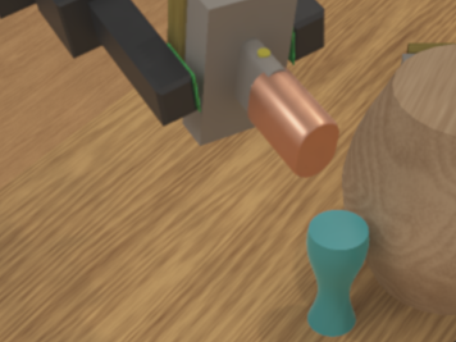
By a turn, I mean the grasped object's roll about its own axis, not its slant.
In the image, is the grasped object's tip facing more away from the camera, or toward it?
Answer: Toward
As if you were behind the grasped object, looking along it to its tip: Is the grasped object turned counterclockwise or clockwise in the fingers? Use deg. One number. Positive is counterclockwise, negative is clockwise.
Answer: 11
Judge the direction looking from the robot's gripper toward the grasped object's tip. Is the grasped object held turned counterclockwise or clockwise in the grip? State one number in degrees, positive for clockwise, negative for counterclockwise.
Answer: -11
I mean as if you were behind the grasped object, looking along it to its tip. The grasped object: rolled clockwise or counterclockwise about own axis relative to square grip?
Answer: Counterclockwise
